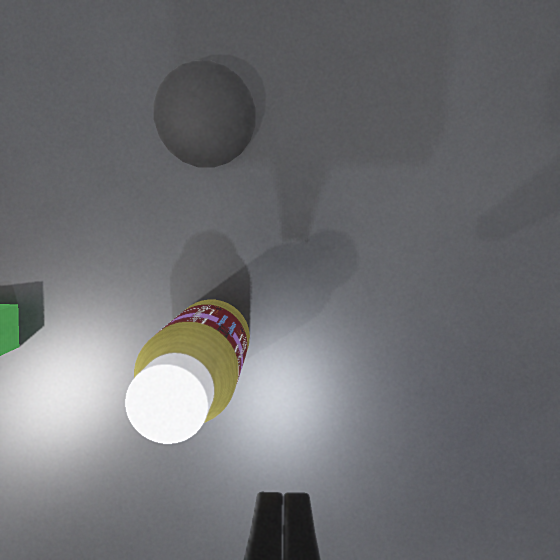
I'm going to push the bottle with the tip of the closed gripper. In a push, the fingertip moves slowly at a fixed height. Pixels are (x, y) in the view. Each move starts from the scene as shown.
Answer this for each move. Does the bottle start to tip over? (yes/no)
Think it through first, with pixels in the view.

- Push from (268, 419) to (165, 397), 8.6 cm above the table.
Center of mass: (196, 359)
The push is 8.6 cm up, and the edge of the base is 2.1 cm past the center of mass.
Tipping takes table friction over about 0.2, and most tables have more.
Answer: yes

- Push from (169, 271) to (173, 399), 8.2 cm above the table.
Center of mass: (196, 359)
The push is 8.2 cm up, and the edge of the base is 2.1 cm past the center of mass.
Tipping takes table friction over about 0.3, and most tables have more.
Answer: yes
